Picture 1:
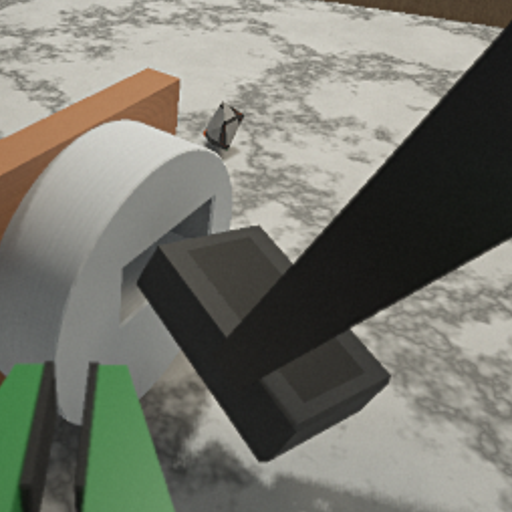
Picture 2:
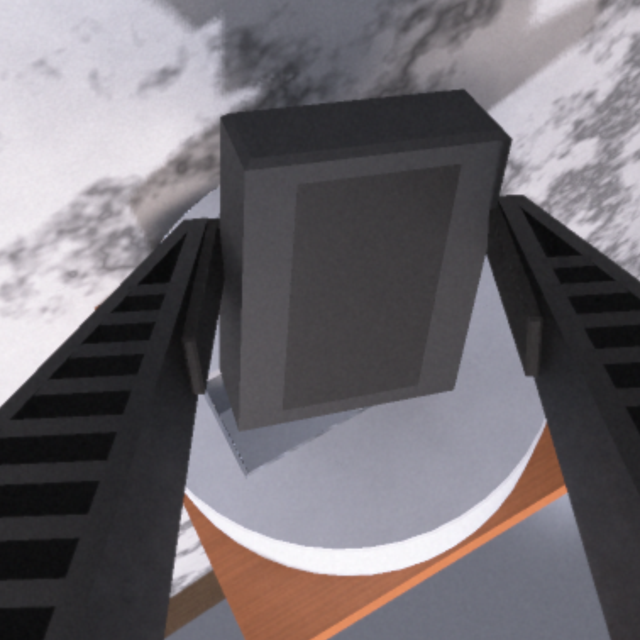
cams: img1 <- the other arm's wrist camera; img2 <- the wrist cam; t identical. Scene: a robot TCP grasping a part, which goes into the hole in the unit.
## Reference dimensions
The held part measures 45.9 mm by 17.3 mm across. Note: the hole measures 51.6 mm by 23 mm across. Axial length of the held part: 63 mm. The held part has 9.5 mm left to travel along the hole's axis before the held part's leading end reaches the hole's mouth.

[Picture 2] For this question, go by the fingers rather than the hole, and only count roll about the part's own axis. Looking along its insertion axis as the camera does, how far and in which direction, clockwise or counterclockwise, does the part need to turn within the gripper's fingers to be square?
It needs to turn 18° clockwise in the fingers.
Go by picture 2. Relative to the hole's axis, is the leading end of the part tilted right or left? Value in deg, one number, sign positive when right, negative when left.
-11
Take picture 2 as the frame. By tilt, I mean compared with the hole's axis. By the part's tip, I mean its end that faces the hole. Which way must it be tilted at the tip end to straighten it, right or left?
right
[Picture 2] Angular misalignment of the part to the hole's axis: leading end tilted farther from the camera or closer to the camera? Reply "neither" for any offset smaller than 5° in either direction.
Closer
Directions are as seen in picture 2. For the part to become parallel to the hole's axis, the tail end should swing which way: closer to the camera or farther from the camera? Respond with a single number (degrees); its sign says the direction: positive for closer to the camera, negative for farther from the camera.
22
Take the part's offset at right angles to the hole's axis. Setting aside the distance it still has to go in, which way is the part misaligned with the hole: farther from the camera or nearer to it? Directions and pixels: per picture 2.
Nearer
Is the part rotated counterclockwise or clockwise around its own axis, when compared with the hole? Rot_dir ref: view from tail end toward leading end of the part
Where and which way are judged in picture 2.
Clockwise
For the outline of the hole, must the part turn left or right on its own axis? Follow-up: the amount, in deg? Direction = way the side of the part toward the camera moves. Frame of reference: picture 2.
Right, 11°
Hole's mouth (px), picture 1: (170, 257)
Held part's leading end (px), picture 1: (198, 250)
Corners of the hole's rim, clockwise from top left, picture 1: (123, 269), (214, 196), (208, 248), (121, 325)
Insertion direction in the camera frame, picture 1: [-0.78, -0.33, 0.52]
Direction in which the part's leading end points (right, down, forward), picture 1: [-0.51, -0.66, 0.55]
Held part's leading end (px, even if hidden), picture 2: (335, 383)
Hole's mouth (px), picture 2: (326, 368)
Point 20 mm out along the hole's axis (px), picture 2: (319, 333)
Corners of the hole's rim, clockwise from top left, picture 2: (201, 382), (397, 275), (453, 355), (247, 472)
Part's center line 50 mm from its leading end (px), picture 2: (358, 185)
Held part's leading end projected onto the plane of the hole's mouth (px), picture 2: (337, 398)
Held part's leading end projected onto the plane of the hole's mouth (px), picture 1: (174, 238)
